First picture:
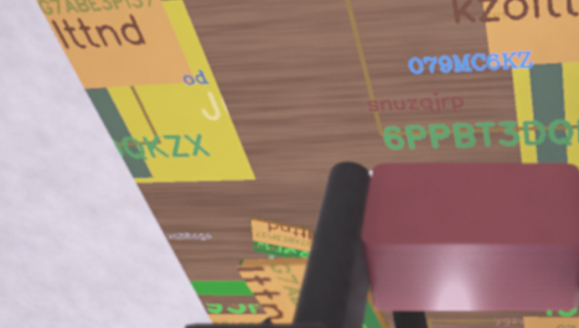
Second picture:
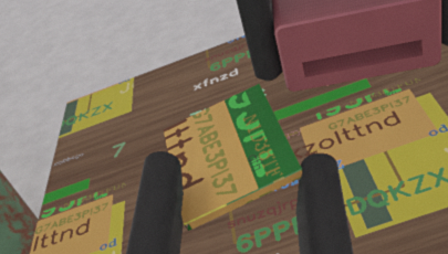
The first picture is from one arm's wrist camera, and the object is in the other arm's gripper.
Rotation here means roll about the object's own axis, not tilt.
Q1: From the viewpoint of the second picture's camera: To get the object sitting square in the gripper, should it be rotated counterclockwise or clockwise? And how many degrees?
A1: 23° clockwise

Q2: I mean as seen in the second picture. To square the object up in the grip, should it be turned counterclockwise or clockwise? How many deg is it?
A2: 23° clockwise

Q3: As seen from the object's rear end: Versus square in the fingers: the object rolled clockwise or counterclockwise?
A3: counterclockwise

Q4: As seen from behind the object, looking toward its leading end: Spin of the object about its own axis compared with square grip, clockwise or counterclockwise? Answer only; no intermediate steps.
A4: counterclockwise
